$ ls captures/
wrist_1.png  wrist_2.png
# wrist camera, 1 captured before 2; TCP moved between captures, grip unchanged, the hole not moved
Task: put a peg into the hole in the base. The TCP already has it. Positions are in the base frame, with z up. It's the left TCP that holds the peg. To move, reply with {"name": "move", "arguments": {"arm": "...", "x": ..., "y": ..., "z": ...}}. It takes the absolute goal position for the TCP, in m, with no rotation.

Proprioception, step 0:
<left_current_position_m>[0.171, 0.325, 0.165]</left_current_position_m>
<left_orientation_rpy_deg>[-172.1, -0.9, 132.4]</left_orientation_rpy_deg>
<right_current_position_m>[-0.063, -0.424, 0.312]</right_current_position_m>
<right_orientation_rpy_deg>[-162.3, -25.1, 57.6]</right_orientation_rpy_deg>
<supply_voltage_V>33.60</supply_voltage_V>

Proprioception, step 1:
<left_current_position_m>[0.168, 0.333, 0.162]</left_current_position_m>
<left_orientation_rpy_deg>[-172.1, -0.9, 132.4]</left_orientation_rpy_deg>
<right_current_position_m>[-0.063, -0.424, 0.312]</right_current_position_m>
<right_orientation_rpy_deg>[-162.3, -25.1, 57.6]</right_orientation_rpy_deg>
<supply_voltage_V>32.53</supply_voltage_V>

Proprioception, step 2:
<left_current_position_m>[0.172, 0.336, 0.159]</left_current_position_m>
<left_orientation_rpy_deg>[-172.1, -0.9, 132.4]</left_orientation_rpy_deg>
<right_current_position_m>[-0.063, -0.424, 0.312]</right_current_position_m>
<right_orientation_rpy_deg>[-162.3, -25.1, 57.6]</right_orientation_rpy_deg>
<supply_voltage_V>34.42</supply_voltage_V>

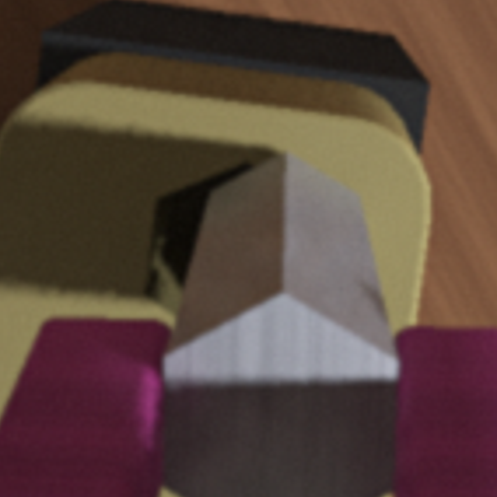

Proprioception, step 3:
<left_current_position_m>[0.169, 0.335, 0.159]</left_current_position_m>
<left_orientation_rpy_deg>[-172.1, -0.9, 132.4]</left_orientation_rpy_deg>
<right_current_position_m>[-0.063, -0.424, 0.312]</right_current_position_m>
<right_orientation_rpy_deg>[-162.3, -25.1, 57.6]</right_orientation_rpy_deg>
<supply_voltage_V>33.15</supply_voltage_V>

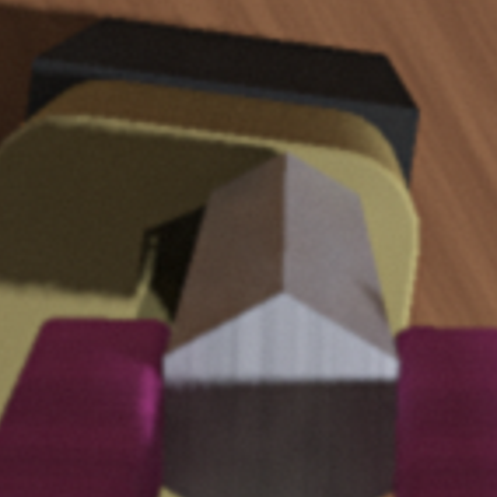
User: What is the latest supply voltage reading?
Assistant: 33.15 V

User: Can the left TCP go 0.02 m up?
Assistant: {"name": "move", "arguments": {"arm": "left", "x": 0.169, "y": 0.335, "z": 0.179}}
